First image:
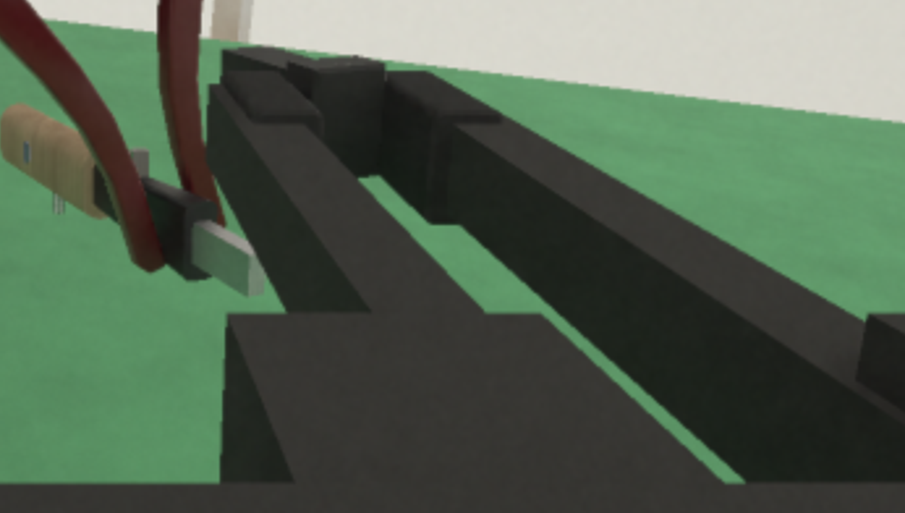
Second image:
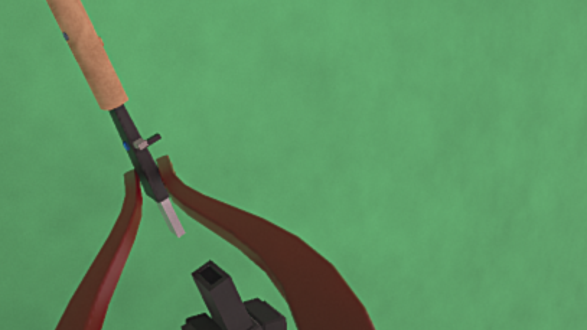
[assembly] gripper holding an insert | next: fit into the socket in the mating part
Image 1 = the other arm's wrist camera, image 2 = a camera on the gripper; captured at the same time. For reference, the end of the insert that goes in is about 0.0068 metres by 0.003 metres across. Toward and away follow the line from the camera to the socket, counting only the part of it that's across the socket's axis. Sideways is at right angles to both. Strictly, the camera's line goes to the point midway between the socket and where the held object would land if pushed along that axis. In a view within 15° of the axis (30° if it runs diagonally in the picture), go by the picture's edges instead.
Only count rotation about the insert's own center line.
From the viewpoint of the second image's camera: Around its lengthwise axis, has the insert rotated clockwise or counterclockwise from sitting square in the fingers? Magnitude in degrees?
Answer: 20° counterclockwise

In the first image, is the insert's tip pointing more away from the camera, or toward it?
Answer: toward

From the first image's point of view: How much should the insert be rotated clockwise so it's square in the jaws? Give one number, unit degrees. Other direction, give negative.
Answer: -20

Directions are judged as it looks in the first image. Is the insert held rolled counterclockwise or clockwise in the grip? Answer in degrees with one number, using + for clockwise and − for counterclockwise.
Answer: 20
